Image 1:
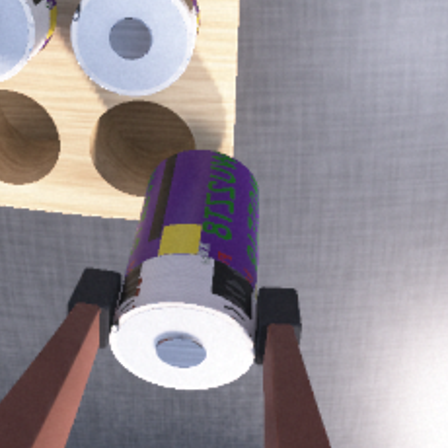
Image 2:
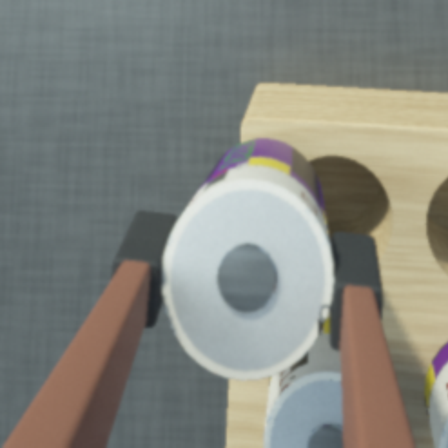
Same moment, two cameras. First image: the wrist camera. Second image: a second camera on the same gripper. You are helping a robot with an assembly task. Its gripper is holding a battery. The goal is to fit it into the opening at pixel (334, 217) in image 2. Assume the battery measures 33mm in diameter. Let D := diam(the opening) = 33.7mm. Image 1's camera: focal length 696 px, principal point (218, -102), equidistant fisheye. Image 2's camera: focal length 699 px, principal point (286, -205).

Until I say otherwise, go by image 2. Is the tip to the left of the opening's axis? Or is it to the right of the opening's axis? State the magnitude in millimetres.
20.2 mm left
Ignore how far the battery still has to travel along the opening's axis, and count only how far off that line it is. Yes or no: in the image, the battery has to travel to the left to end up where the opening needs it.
No
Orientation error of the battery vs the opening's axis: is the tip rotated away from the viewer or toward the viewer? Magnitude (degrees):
10 deg away
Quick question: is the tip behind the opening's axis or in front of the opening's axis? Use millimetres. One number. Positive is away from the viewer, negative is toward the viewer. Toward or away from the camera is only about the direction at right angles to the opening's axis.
-6.2
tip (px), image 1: (203, 193)
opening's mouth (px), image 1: (142, 150)
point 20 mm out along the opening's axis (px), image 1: (133, 178)
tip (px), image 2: (263, 204)
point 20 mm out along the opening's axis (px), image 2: (335, 250)
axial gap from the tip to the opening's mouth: 13.0 mm
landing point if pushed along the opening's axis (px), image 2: (267, 185)
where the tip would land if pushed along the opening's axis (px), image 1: (205, 174)
